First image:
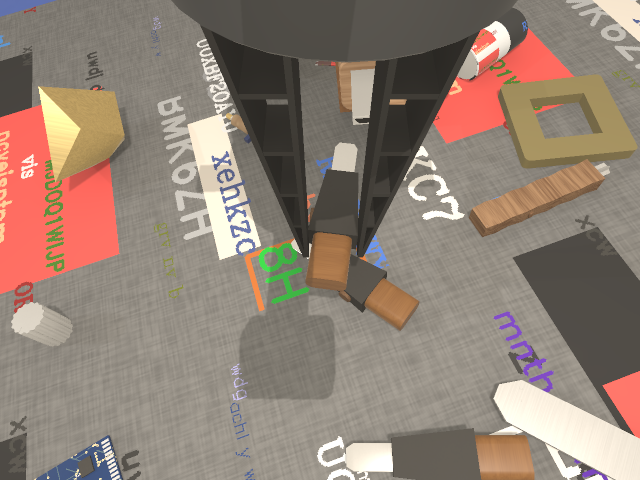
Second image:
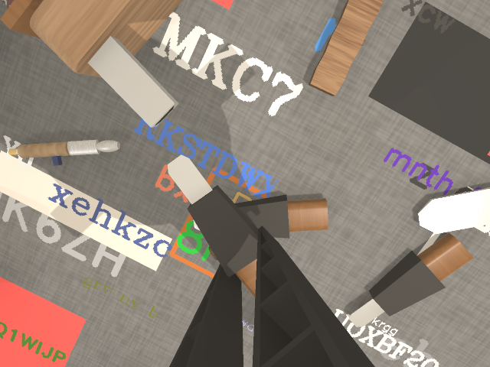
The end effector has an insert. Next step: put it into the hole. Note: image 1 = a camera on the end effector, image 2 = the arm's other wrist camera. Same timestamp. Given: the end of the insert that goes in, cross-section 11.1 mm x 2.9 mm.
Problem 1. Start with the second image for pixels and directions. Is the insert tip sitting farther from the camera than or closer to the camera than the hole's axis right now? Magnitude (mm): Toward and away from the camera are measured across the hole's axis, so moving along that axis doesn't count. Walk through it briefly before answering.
The second image: tip at (174, 159), hole at (165, 115)
The first image: tip at (347, 144), hole at (366, 120)
Let g be the gap along the axis, d the offset away from the second image's camera, and s the offset to the right in the second image
s ≈ -9.9 mm
In the second image it looks 15.4 mm out along the axis: 0.98 g + 0.2 d + 0.01 s = 15.4
In the first image it looks 10.8 mm out along the axis: 0.71 g + 0.67 d + 0.21 s = 10.8
Solving: g = 15.2 mm, d = 3.1 mm
Final answer: 3.1 mm farther
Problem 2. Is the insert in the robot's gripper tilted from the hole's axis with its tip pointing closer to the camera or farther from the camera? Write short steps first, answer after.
If it were straight, the insert would be seen about 85° from end-on
It's seen about 88° from end-on
Its tail end leans 88 - 85 = 3° farther from the camera, so its tip points closer to the camera
Final answer: Closer
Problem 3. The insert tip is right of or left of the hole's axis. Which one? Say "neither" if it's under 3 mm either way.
Left
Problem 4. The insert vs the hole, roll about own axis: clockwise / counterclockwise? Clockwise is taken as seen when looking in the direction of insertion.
Clockwise
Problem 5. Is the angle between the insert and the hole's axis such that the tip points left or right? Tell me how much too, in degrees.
8° right
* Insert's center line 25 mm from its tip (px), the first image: (340, 185)
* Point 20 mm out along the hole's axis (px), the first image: (368, 150)
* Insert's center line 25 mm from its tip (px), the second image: (209, 206)
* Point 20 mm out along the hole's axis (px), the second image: (199, 151)
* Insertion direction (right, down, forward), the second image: [-0.68, -0.72, -0.12]
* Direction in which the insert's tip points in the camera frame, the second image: [-0.58, -0.80, -0.16]
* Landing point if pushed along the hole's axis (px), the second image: (148, 133)
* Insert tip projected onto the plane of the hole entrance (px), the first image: (346, 122)
